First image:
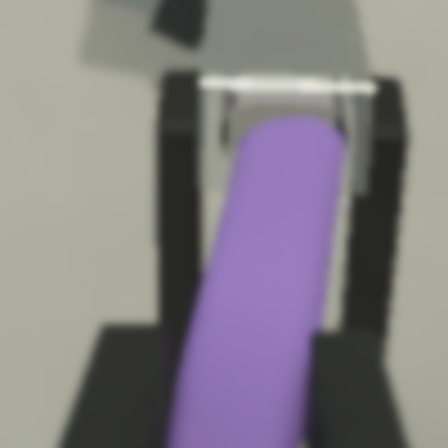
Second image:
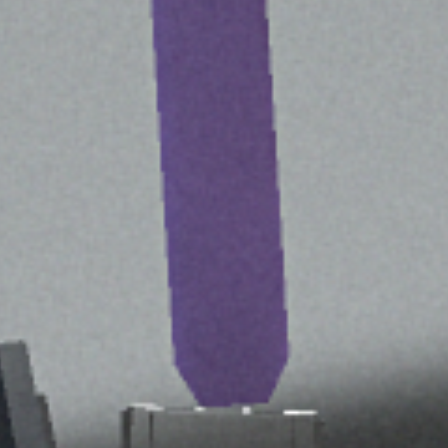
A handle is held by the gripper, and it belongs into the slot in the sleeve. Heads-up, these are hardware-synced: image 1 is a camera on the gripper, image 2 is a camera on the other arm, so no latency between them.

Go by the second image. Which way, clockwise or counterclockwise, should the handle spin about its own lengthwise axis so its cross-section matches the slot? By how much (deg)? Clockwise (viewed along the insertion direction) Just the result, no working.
Clockwise, 8 degrees

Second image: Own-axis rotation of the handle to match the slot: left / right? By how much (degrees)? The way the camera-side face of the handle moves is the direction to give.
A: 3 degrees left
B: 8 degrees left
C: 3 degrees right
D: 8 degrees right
B

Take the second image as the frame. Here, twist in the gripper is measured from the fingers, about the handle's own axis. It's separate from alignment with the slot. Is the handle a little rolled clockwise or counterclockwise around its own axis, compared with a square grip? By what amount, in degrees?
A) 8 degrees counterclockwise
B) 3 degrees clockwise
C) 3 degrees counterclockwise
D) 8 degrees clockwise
A

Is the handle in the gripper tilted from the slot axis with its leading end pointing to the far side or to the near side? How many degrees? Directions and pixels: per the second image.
Far side, 5 degrees

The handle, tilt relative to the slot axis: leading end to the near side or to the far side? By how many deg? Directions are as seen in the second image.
Far side, 5 degrees

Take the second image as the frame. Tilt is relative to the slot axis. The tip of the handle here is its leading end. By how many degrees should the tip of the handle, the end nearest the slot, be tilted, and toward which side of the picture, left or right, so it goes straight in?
6° to the left
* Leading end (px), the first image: [295, 131]
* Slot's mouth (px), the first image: [284, 140]
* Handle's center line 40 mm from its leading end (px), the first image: [250, 360]
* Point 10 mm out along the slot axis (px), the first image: [286, 180]
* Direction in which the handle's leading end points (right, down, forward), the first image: [0.13, -0.52, 0.84]
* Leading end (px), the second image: [234, 404]
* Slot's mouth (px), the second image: [223, 409]
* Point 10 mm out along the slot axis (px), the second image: [227, 299]
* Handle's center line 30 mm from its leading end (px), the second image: [213, 77]
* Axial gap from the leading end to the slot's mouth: 0.001 m
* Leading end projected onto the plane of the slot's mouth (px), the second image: [234, 409]
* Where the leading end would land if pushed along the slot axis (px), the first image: [295, 129]

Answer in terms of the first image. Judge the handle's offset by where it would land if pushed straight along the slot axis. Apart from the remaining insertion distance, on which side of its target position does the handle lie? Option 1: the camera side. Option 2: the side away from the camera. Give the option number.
1

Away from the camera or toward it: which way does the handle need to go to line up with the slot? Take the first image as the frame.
away
